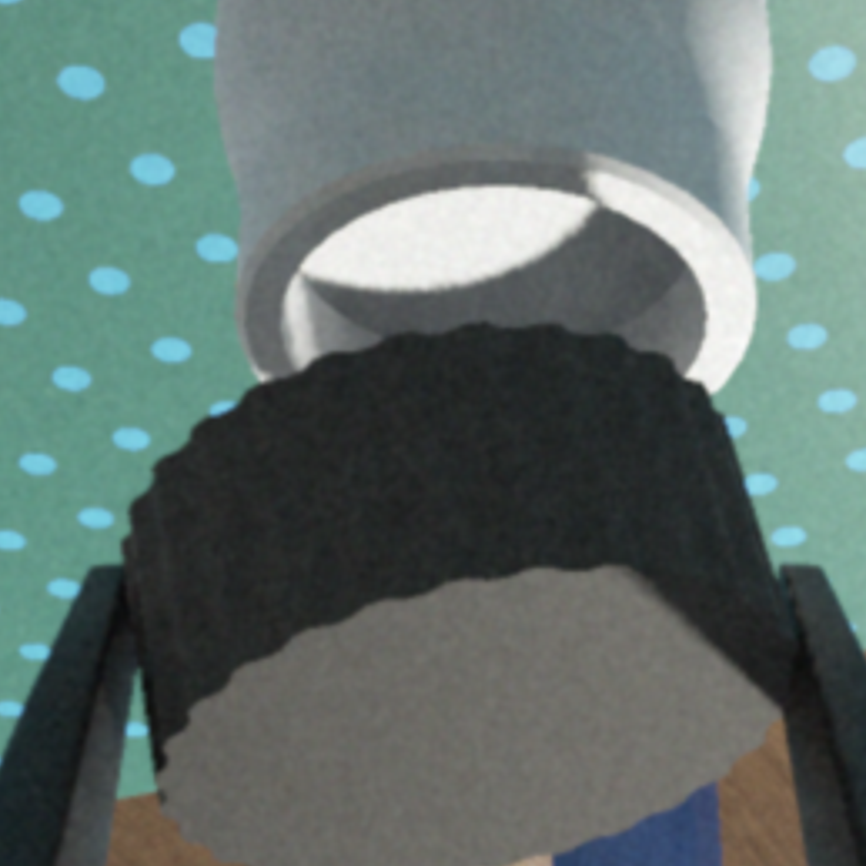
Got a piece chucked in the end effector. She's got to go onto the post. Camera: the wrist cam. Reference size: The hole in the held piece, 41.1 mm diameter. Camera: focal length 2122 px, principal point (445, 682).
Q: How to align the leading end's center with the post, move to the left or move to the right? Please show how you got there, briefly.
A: Leading end at (430, 518), post at (494, 332)
Gap along the axis ≈ 16.9 mm
Pushed straight on, it lands at (431, 333)
Its miss has a component of 63.4 px to the left
Scale that way ≈ 12.96 px/mm
Offset = 63.4 / 12.96 = 4.9 mm
Answer: right

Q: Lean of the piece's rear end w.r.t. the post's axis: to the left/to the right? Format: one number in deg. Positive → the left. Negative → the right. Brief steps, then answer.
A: Leading end at (430, 518)
10 mm back along its center line: (456, 635)
If it were straight, that would be at (429, 637)
The difference has a component of 27.1 px to the right
At about 14.04 px/mm, that's 27.1 / 14.04 = 1.9 mm
Its rear end leans asin(1.9 / 10) = 11° that way, so its leading end points to the left
Answer: -11
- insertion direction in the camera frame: [0.00, -0.88, 0.47]
